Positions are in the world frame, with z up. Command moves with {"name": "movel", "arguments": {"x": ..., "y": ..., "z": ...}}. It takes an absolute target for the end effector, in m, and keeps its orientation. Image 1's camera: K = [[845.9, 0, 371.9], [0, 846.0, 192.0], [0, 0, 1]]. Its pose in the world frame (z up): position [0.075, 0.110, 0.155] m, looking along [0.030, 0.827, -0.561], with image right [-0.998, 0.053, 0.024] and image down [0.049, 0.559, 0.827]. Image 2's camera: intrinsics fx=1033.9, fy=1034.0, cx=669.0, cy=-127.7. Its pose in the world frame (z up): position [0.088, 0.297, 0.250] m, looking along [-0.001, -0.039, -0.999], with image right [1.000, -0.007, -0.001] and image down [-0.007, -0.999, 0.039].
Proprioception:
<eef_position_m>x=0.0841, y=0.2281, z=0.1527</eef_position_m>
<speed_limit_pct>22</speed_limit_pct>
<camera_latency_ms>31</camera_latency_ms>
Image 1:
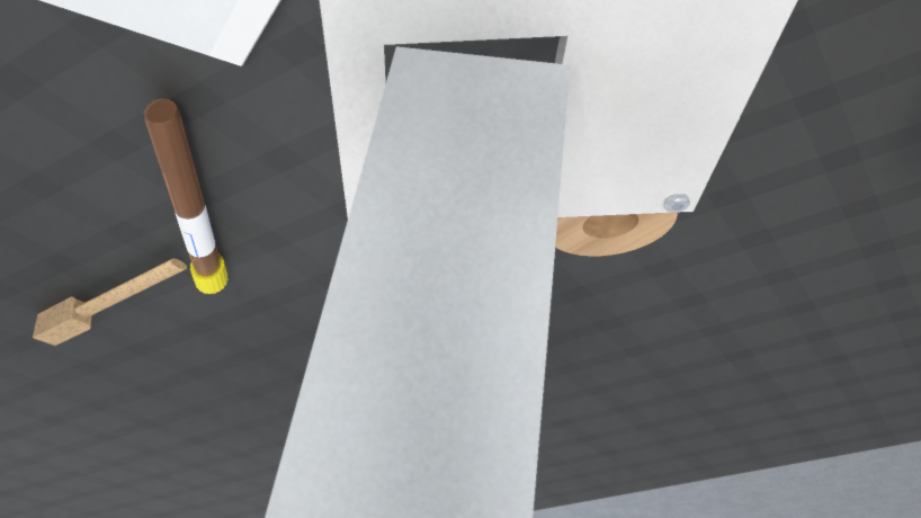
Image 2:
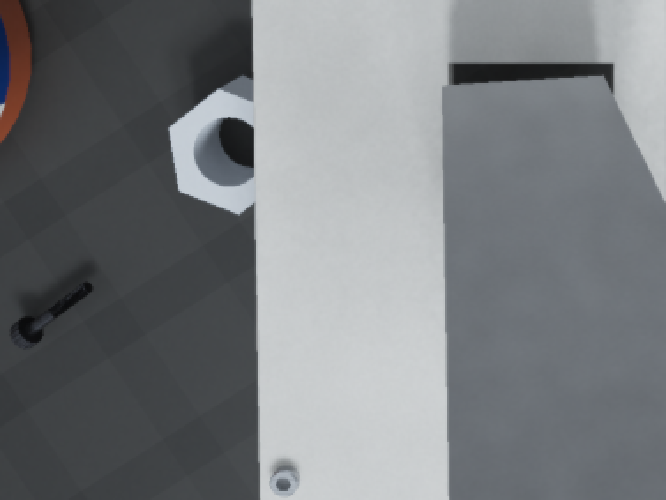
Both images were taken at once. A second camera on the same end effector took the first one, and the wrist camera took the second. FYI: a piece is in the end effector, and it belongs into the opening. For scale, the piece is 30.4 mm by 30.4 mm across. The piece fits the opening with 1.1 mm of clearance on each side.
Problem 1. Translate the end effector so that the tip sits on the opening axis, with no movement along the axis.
{"name": "movel", "arguments": {"x": 0.0847, "y": 0.2289, "z": 0.1527}}
